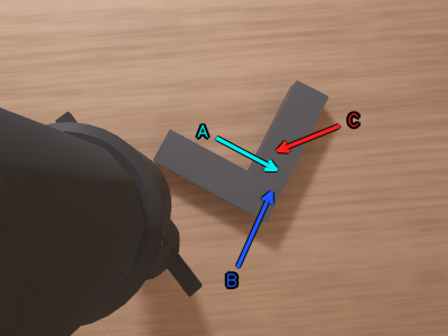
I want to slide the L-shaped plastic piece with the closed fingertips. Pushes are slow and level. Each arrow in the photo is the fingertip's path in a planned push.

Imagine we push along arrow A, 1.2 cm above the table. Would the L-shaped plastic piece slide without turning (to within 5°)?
Yes.
